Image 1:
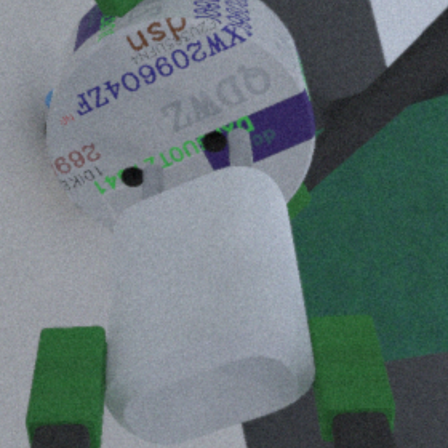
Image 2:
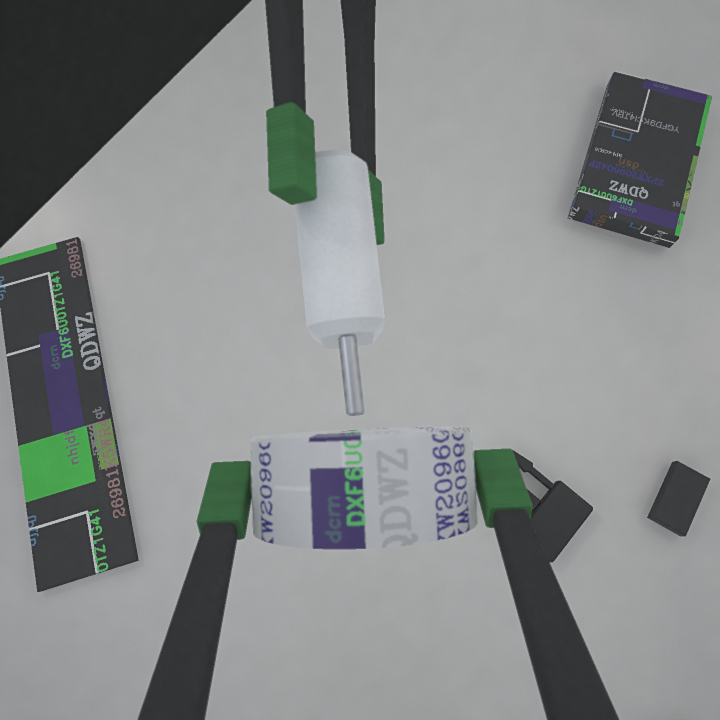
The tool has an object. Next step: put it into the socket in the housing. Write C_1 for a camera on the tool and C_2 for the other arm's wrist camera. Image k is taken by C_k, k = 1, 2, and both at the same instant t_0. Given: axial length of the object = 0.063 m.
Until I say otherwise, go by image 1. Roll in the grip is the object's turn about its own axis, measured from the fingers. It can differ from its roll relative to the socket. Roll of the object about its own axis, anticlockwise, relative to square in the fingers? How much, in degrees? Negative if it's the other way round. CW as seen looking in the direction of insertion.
24
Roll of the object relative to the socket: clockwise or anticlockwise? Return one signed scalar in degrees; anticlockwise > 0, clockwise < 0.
0
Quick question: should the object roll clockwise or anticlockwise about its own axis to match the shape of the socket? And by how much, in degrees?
0 degrees
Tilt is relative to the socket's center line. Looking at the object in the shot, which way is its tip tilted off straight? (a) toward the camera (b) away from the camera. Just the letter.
a
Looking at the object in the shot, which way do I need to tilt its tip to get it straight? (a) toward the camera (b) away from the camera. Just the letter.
b
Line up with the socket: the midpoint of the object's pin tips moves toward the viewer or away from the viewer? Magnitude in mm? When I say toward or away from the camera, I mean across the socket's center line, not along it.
4 mm away
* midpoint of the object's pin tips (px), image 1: x=195, y=153
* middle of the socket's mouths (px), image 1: x=173, y=159
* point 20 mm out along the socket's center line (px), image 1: x=173, y=216
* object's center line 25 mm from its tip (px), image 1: x=200, y=234
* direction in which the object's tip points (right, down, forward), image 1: [-0.03, -0.60, 0.80]
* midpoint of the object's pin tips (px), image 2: x=356, y=415
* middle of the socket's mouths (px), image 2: x=350, y=431
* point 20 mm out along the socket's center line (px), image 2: x=347, y=355
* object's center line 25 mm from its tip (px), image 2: x=345, y=317
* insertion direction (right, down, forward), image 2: [0.05, 0.99, -0.09]
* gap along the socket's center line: 4 mm
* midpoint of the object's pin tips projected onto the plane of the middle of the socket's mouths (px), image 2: x=356, y=432
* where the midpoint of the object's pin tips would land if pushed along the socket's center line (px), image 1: x=195, y=142
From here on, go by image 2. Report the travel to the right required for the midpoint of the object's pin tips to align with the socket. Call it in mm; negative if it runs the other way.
-2
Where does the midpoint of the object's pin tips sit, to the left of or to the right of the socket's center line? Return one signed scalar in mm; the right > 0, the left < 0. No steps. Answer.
2
